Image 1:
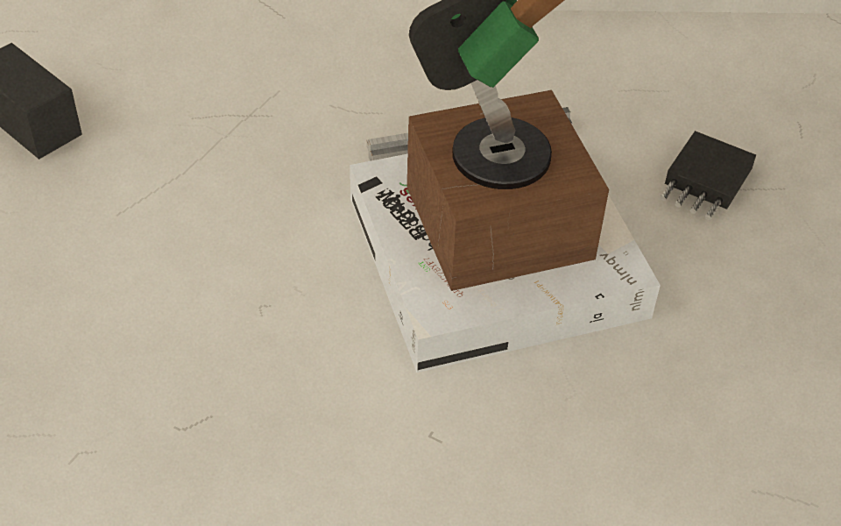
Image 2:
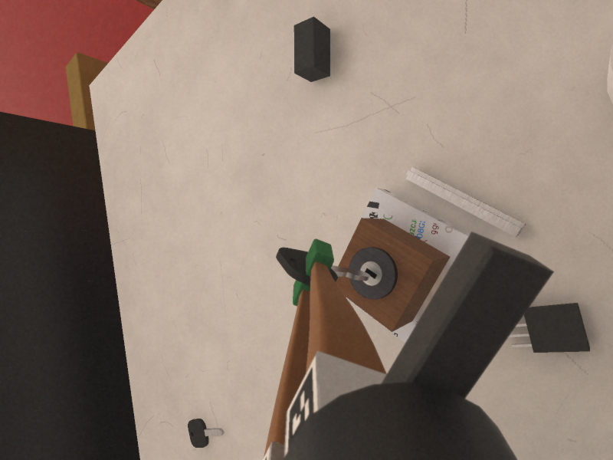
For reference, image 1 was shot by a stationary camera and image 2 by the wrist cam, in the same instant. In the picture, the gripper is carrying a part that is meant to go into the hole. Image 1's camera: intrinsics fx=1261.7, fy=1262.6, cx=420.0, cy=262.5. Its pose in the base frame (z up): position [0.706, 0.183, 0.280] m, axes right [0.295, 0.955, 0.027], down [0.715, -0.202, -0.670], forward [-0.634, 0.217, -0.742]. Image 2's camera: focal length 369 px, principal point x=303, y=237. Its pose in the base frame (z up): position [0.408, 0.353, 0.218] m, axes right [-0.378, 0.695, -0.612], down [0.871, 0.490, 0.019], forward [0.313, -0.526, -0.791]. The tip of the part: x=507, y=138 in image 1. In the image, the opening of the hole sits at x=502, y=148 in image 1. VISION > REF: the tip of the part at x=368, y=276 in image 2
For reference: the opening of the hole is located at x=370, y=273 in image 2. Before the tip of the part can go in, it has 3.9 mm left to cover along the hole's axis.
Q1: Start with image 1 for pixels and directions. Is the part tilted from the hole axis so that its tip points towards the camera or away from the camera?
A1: away
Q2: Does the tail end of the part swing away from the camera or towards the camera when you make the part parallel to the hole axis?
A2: away
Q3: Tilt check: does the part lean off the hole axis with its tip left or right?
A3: right
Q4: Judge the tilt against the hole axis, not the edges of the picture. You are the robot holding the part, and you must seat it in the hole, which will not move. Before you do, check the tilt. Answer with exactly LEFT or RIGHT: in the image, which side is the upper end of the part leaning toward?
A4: LEFT
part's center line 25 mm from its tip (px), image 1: x=481, y=76
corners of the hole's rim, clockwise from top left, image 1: x=489, y=147, x=512, y=142, x=515, y=149, x=492, y=153
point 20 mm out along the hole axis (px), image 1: x=508, y=91
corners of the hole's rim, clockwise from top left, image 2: x=366, y=267, x=377, y=274, x=374, y=279, x=364, y=272
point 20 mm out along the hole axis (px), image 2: x=351, y=277
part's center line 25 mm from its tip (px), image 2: x=330, y=270
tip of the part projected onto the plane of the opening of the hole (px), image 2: x=371, y=275
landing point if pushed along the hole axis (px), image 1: x=506, y=149
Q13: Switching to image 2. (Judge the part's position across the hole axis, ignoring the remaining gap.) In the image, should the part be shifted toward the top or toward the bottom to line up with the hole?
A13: Toward the top
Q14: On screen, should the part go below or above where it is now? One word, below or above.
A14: above
